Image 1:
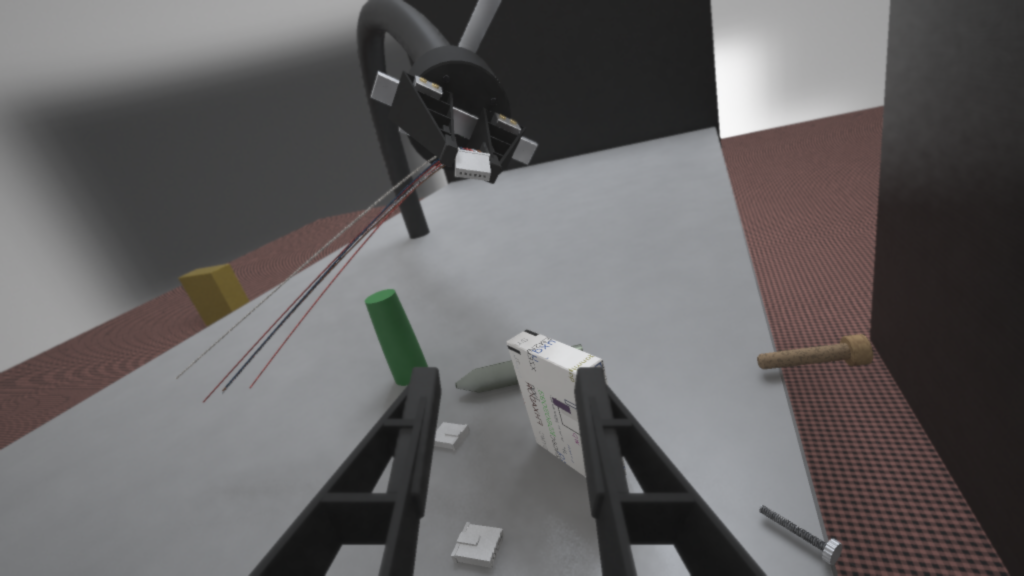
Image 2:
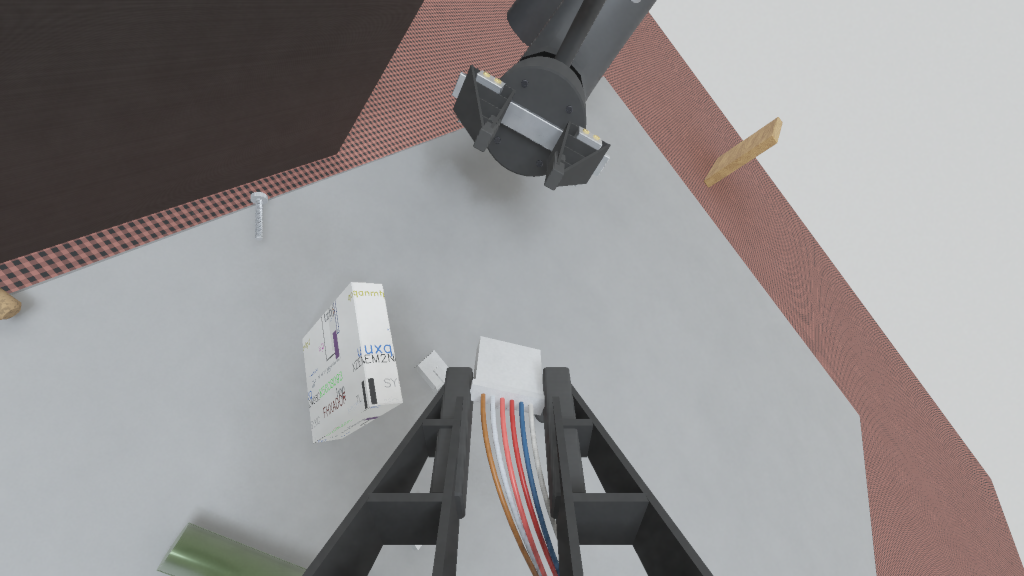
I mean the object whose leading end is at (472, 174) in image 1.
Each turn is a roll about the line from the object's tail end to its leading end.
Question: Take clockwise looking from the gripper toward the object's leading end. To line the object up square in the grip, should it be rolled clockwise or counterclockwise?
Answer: counterclockwise

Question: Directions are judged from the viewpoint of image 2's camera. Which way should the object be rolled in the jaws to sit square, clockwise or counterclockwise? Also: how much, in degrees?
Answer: 15° counterclockwise

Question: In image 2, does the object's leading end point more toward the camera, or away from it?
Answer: away

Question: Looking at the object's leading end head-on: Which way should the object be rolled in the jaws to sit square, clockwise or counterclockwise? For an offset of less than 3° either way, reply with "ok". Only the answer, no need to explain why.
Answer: clockwise
